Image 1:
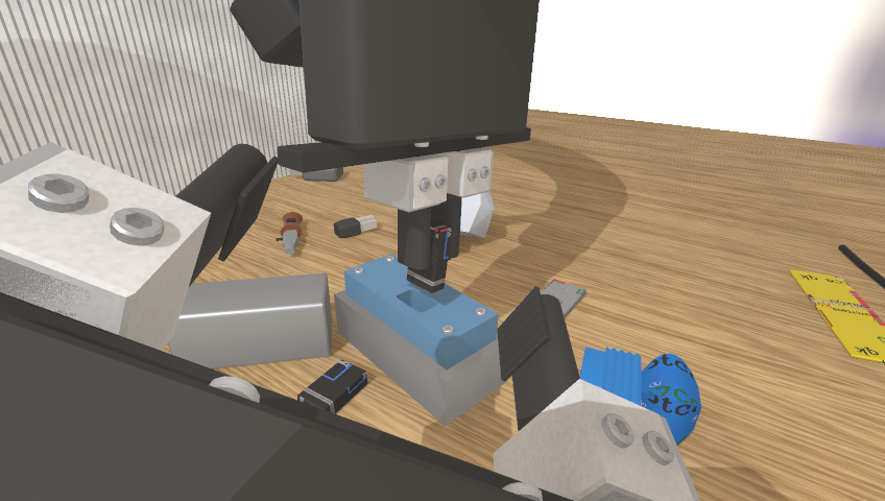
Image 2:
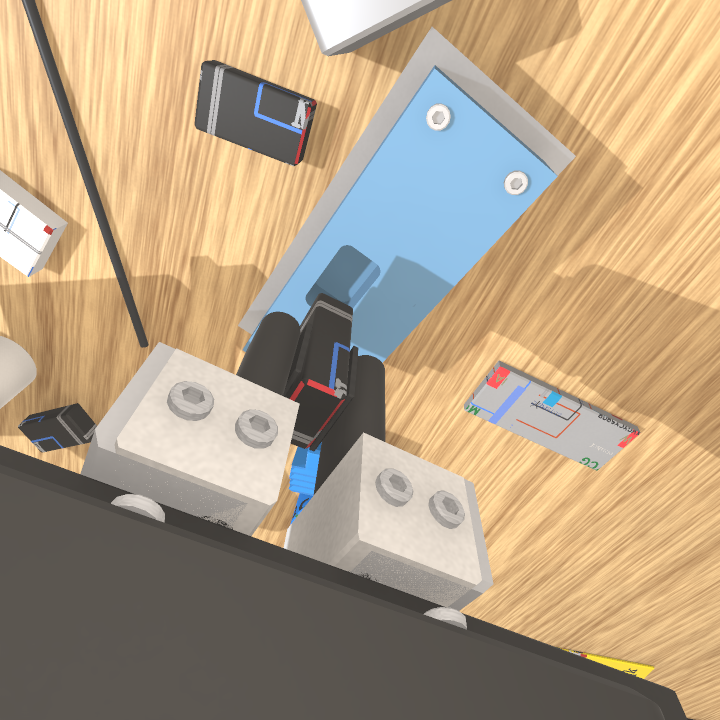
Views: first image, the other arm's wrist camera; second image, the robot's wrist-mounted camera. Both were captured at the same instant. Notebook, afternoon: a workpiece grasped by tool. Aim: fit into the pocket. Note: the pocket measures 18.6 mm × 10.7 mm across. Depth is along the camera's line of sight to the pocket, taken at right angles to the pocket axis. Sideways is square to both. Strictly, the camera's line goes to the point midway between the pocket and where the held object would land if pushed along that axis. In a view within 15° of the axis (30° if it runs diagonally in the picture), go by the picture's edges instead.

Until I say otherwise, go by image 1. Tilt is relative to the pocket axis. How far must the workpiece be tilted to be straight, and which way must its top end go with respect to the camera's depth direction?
4 degrees, top end toward the camera
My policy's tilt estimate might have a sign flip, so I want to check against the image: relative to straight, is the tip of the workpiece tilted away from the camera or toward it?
The tip is tilted toward the camera.
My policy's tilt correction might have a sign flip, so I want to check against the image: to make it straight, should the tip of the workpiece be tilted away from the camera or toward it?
The tip should be tilted away from the camera.
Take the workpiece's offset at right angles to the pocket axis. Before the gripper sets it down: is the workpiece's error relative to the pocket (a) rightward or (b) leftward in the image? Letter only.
a
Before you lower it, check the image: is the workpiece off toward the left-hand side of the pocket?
No
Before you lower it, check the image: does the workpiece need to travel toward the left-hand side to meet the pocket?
Yes
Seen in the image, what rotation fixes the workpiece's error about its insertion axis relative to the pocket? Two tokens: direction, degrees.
clockwise 6
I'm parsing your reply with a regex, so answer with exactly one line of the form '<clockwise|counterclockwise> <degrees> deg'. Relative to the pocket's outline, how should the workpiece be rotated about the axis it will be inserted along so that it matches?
clockwise 6 deg
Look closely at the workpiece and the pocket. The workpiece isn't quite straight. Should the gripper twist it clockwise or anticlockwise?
clockwise
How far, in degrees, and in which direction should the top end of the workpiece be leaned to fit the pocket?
6° to the left
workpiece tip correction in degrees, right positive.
6
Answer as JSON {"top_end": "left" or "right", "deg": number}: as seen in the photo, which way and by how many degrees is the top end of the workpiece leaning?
{"top_end": "right", "deg": 6}
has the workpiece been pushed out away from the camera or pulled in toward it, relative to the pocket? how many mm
pulled in toward the camera, 4 mm
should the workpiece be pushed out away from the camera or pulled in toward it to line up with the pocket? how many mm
pushed out away from the camera, 4 mm
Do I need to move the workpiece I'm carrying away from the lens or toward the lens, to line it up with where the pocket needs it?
I need to move it away from the lens.
